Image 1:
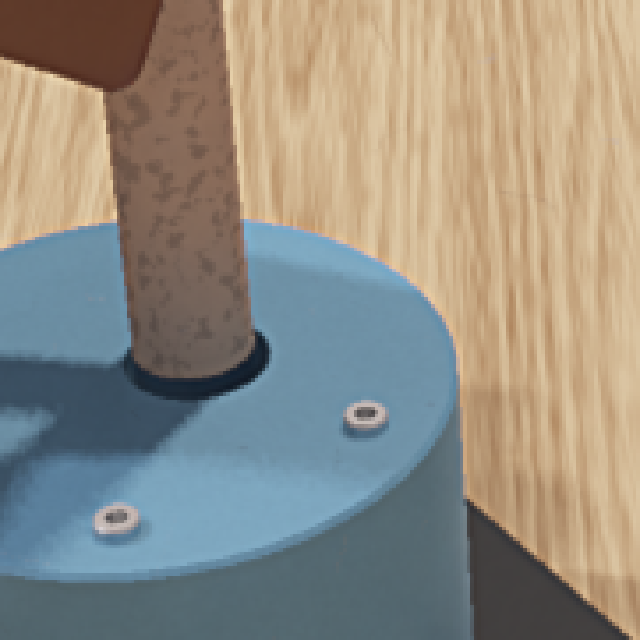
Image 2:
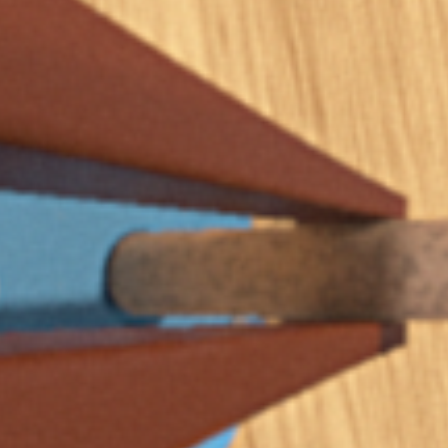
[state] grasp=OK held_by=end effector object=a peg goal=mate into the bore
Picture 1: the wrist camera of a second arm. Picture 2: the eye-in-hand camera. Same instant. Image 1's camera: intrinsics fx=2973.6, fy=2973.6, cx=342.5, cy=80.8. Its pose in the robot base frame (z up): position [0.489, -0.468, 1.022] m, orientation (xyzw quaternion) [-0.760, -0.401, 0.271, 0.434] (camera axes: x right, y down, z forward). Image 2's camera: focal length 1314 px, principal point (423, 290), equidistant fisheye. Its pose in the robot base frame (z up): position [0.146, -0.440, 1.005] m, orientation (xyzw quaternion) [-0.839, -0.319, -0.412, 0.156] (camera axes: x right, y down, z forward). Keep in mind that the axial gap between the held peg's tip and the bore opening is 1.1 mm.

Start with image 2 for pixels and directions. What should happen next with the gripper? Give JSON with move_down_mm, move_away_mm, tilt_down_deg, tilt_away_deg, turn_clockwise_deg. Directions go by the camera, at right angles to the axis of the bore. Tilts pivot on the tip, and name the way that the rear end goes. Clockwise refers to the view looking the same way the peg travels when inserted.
{"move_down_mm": 1.0, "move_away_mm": 0.7, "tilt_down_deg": 0, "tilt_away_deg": 0, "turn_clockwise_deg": 0}
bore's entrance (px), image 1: (197, 357)
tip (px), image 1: (192, 344)
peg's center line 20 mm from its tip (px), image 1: (176, 185)
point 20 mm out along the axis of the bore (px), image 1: (180, 199)
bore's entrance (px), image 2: (140, 280)
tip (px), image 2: (141, 274)
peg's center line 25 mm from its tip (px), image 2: (251, 272)
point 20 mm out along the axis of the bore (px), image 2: (226, 279)
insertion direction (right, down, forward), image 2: [-0.79, 0.00, 0.61]
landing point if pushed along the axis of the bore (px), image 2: (137, 274)
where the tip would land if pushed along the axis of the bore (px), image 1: (193, 352)
